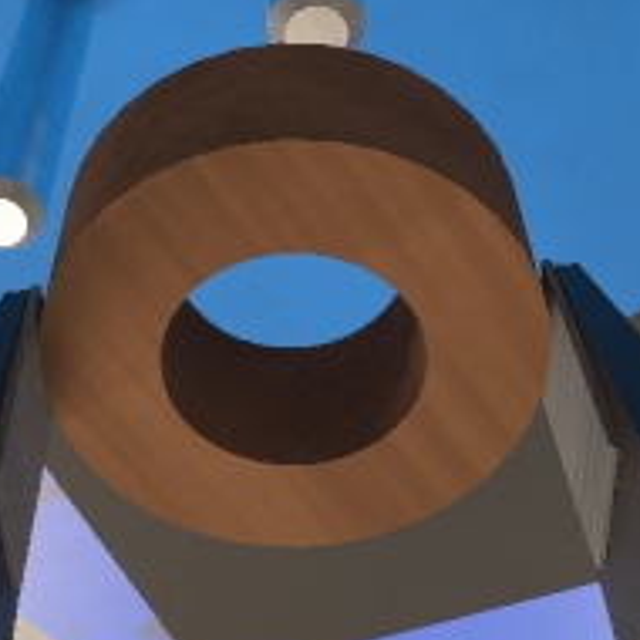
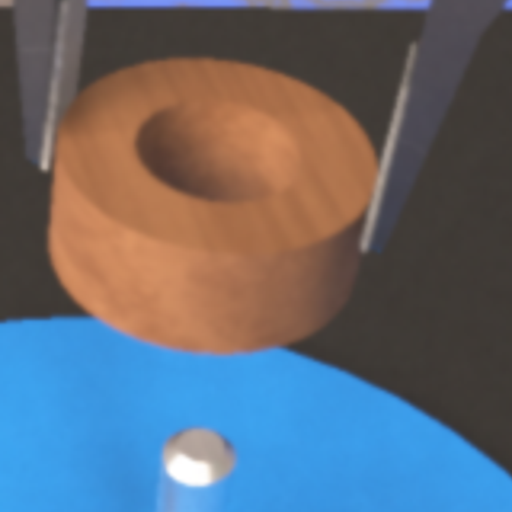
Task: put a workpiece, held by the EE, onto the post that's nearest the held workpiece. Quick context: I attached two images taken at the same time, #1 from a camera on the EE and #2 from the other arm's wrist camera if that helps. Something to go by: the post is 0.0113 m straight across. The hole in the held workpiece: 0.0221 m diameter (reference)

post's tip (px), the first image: (316, 35)
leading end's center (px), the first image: (291, 252)
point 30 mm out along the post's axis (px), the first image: (319, 175)
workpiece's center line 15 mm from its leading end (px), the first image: (293, 350)
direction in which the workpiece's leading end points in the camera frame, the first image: [0.02, -0.60, 0.80]
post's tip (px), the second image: (200, 446)
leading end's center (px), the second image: (204, 249)
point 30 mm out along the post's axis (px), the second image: (219, 304)
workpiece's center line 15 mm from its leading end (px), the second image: (217, 162)
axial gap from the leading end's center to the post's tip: 4.10 cm
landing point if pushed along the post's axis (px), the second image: (180, 448)
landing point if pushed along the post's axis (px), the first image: (292, 47)
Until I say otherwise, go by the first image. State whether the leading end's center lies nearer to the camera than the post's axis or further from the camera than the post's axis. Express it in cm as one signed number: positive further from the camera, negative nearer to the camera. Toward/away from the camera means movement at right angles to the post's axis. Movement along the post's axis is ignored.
+0.14
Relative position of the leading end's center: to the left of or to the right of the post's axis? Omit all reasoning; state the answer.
left
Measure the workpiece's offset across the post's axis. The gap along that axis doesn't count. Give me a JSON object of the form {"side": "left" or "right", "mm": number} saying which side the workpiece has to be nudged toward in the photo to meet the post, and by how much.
{"side": "right", "mm": 2.8}
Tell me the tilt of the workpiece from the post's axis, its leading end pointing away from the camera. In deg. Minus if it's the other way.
+2
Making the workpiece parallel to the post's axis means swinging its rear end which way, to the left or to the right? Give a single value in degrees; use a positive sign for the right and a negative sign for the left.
-1
